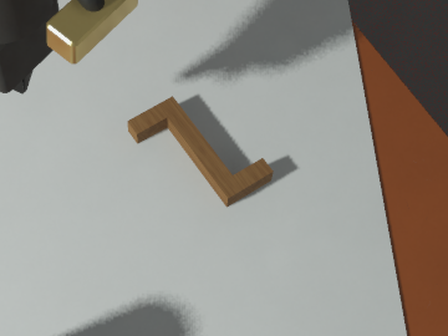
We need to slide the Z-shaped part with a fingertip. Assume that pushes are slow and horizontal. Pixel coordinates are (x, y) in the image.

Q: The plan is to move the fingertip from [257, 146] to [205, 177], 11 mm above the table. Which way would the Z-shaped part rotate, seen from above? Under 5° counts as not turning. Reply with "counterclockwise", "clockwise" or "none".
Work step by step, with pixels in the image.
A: In the image, it goes mostly left.
The center of mass is at [199, 150].
The push's line passes below the center of mass.
Pushing left, below the center of mass, turns it clockwise.
Answer: clockwise
